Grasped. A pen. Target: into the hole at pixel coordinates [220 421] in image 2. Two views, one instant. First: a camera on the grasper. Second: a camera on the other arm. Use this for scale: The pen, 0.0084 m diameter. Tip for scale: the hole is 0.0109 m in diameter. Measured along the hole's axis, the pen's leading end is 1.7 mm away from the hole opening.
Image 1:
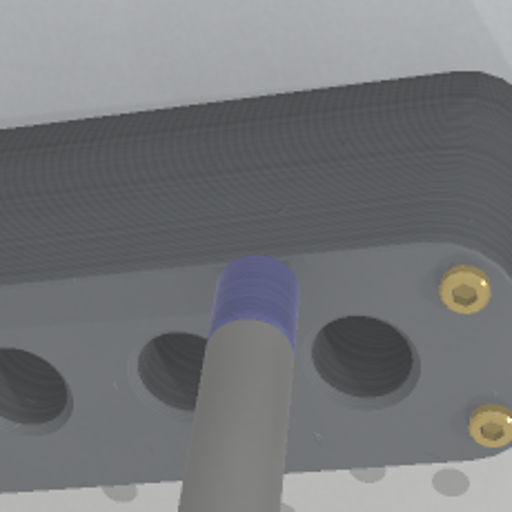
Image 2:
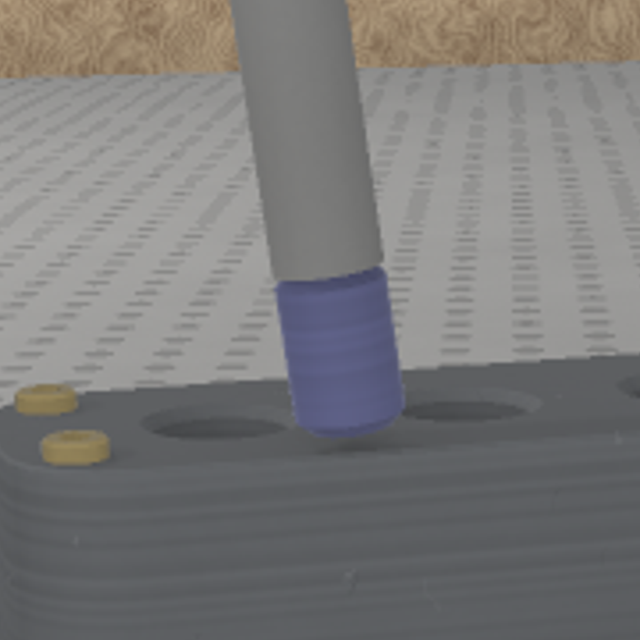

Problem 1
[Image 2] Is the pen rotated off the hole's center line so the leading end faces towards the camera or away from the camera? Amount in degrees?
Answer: 2 deg away
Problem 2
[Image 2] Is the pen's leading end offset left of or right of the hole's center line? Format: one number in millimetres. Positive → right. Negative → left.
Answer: 10.1
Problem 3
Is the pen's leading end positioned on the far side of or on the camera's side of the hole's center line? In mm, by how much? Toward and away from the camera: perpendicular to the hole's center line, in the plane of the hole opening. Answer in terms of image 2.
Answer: 10.1 mm to the camera's side
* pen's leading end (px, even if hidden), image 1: [258, 284]
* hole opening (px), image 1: [360, 363]
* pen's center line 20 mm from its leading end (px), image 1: [243, 406]
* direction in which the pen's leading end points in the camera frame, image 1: [-0.01, -0.61, 0.79]
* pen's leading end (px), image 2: [352, 425]
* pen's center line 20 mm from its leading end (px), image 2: [312, 164]
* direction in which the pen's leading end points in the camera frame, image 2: [0.17, 0.96, 0.21]
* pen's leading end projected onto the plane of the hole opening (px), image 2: [352, 447]
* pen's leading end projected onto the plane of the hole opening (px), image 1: [262, 275]
